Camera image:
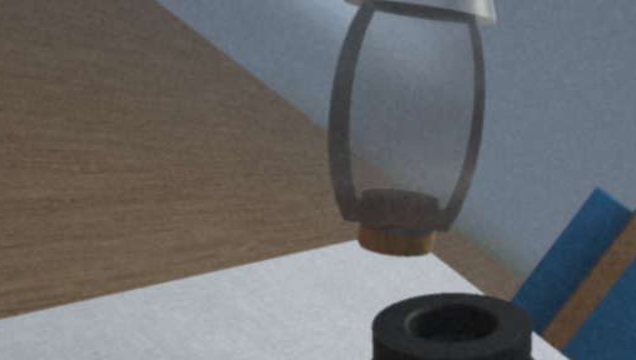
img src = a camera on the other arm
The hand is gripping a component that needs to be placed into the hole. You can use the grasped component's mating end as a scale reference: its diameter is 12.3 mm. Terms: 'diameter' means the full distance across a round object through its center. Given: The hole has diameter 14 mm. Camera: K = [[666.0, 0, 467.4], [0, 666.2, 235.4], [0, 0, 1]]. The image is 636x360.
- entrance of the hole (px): (452, 321)
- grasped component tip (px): (395, 246)
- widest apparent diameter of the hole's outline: 89 px
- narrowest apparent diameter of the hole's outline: 36 px
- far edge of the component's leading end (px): (396, 238)
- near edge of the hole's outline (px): (454, 341)
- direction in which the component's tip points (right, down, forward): [-0.13, 0.97, 0.22]
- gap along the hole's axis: 9.8 mm
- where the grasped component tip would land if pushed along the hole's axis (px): (397, 303)
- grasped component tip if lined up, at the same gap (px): (451, 262)
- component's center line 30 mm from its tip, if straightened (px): (389, 55)

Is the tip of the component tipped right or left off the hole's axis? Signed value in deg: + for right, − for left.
-8

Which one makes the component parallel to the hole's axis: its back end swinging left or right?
left

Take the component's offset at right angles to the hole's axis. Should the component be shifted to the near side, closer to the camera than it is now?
Yes

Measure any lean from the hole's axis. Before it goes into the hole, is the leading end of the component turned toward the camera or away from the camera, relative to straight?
toward

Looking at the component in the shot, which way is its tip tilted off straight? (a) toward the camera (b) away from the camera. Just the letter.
a
